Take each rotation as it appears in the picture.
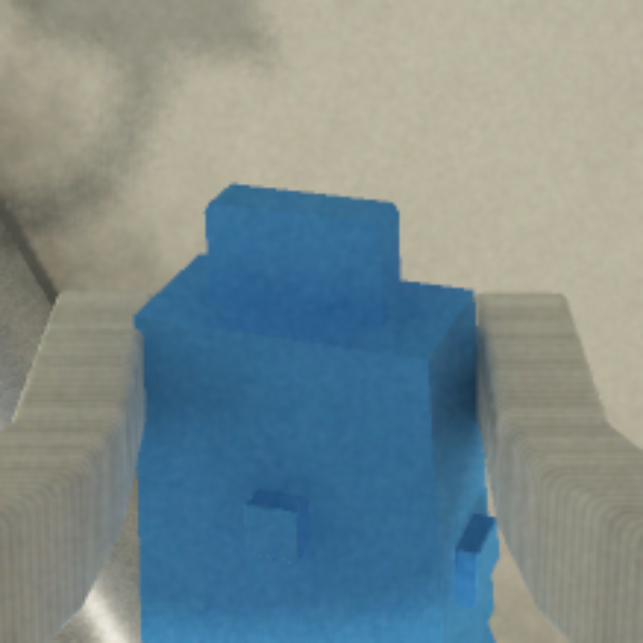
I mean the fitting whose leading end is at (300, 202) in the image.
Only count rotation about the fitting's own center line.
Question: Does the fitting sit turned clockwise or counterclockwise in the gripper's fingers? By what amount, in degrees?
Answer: clockwise, 22°
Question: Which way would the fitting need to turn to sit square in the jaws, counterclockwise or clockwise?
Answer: counterclockwise
